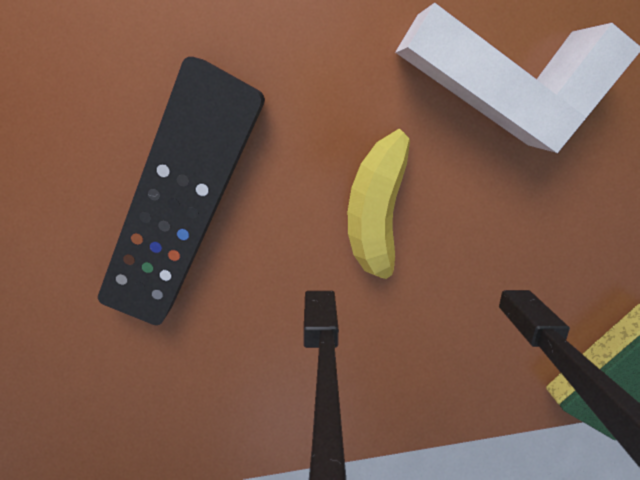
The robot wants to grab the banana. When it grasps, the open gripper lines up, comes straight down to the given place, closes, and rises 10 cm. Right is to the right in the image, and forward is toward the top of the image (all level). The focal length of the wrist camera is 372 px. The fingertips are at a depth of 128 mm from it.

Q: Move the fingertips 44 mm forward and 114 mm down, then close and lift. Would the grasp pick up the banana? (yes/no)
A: no

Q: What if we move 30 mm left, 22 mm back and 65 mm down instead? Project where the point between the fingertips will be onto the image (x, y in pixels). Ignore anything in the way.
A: (325, 271)

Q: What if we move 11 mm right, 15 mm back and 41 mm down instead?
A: (415, 280)

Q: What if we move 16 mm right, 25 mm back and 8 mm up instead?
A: (461, 372)

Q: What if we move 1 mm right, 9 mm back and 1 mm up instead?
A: (417, 321)

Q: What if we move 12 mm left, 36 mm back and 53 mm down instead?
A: (360, 306)

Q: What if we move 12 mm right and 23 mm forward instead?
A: (460, 238)

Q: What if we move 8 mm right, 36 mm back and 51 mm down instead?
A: (399, 307)

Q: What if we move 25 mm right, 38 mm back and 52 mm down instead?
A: (431, 309)
